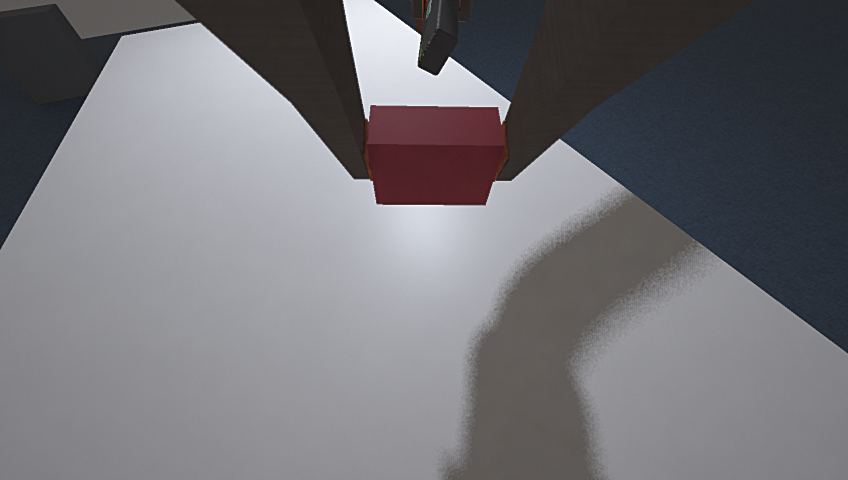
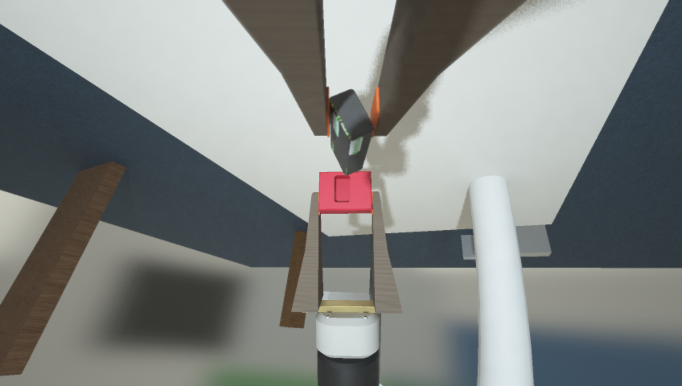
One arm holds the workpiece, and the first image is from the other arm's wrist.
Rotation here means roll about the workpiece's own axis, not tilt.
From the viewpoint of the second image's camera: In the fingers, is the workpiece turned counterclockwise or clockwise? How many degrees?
Counterclockwise, 25 degrees

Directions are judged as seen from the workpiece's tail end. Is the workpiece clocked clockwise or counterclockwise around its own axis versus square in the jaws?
Counterclockwise

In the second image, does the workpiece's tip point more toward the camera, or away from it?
Away

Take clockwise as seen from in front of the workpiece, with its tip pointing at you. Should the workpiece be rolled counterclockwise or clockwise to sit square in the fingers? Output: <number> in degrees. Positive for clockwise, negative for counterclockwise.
-25

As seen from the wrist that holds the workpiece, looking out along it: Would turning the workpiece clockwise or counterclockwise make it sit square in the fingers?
Clockwise
